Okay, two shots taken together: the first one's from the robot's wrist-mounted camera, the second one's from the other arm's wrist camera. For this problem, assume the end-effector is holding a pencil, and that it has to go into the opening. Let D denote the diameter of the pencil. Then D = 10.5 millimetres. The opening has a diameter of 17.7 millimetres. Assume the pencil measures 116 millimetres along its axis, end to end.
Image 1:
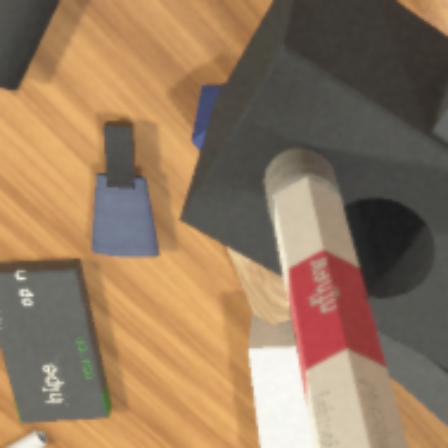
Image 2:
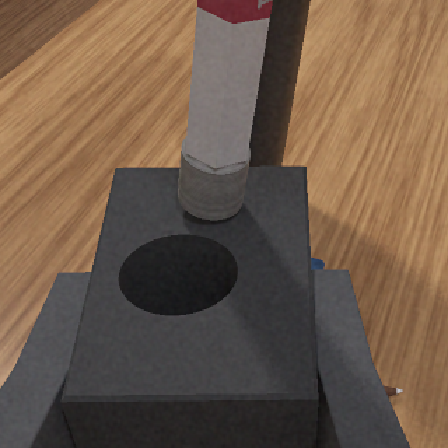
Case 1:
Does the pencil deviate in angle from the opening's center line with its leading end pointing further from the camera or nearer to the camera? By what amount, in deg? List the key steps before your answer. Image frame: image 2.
If it were straight, the pencil would be seen about 53° from end-on
It's seen about 46° from end-on
Its tail end leans 53 - 46 = 7° nearer to the camera, so its leading end points further from the camera
Answer: Further, 7°

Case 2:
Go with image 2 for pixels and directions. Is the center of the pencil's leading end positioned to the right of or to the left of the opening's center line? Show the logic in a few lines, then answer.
Leading end at (210, 201), opening at (178, 273)
Gap along the axis ≈ 1.0 mm
Pushed straight in, it lands at (210, 206)
Its miss has a component of 39.1 px to the right
Scale that way ≈ 6.46 px/mm
Offset = 39.1 / 6.46 = 6.1 mm
Answer: Right

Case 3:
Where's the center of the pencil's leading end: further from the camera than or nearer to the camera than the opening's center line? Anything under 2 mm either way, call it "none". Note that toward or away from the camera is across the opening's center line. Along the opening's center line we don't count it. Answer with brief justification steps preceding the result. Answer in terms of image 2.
Image 2: leading end at (210, 201), opening at (178, 273)
Image 1: leading end at (300, 179), opening at (378, 249)
Let g be the gap along the axis, d the offset away from image 2's camera, and s the offset to the right in image 2
s ≈ 6.1 mm
In image 2 it looks 10.8 mm out along the axis: 0.74 g + 0.67 d - 0.02 s = 10.8
In image 1 it looks -12.4 mm across the axis (right is positive): -0.94 d + 0.33 s = -12.4
Solving: g = 0.9 mm, d = 15.3 mm
Answer: Further

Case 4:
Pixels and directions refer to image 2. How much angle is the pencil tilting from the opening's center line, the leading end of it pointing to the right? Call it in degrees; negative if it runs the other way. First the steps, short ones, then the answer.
Leading end at (210, 201)
30 mm back along its center line: (230, 34)
If it were straight, that would be at (193, 19)
The difference has a component of 34.1 px to the right
At about 7.58 px/mm, that's 34.1 / 7.58 = 4.5 mm
Its tail end leans asin(4.5 / 30) = 9° that way, so its leading end points to the left
Answer: -9
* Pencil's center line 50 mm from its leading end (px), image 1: (336, 345)
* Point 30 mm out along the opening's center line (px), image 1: (369, 360)
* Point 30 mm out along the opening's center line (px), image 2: (152, 88)
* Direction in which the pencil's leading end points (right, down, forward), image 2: [-0.16, 0.59, 0.79]
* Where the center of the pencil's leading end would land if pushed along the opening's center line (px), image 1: (300, 176)

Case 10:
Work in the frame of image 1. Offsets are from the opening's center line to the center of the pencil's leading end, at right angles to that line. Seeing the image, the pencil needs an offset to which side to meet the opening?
The right
